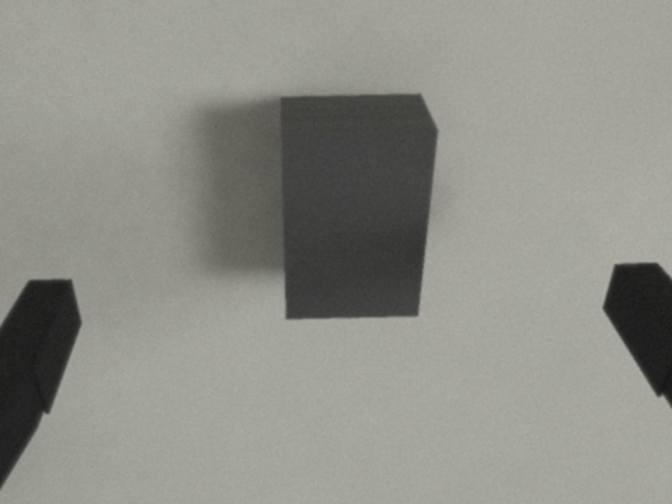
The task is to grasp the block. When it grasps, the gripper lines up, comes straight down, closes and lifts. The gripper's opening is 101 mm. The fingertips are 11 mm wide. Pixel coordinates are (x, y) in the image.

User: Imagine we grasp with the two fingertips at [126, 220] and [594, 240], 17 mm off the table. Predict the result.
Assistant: It's held firmly, and lifts cleanly.
